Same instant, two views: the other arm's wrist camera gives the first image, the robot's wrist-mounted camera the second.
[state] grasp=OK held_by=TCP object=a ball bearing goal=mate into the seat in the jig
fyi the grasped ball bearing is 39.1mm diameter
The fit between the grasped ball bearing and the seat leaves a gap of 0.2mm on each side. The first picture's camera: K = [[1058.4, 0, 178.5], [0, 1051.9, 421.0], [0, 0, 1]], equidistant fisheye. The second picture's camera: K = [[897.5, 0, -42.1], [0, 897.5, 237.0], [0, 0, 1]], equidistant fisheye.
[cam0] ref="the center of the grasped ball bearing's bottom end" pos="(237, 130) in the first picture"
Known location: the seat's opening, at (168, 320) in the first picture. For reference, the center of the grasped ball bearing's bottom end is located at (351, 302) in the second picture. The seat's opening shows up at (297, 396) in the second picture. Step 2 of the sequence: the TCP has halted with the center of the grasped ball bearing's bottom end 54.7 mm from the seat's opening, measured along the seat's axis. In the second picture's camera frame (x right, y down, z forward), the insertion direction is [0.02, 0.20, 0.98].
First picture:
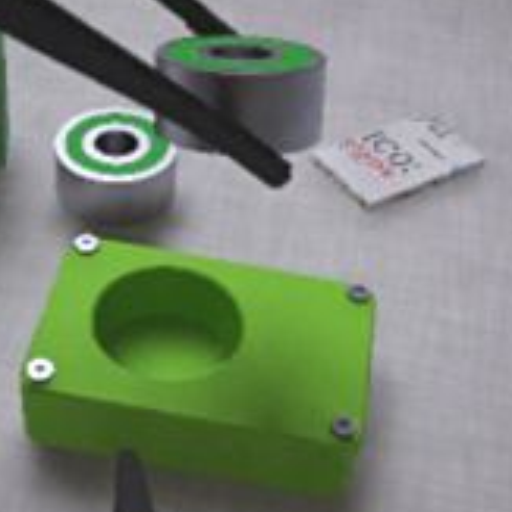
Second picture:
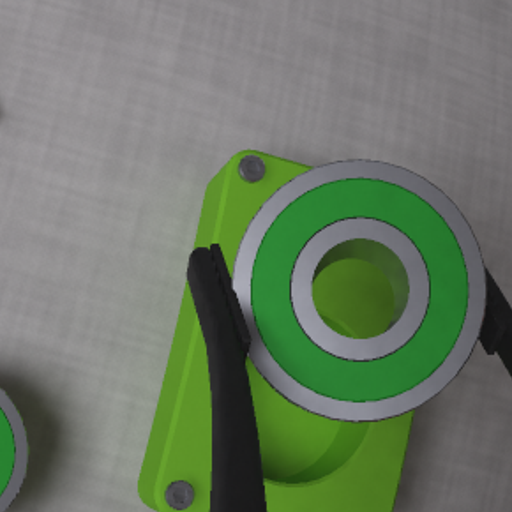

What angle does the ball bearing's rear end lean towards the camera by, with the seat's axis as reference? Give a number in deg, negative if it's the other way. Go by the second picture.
19.4
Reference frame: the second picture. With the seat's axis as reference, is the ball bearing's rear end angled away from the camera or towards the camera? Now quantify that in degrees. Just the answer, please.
Towards, 19.4°
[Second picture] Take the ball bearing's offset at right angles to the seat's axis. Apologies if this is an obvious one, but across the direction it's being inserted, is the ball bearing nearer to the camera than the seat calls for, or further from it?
nearer
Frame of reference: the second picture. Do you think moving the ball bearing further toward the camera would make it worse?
Yes
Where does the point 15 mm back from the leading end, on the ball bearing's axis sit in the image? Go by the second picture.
(358, 291)
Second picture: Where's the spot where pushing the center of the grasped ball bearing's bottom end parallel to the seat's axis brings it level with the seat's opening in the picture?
(255, 335)
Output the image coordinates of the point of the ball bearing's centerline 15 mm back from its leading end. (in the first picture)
(240, 68)
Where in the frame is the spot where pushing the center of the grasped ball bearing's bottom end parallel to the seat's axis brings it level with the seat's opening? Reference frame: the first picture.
(217, 293)
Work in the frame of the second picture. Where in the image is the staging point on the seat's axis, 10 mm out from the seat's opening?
(313, 394)
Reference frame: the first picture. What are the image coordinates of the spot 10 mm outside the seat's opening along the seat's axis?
(170, 293)
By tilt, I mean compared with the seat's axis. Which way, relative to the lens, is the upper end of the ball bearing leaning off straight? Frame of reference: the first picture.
Away from the lens
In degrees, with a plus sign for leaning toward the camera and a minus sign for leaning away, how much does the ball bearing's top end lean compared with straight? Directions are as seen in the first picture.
-19.2°
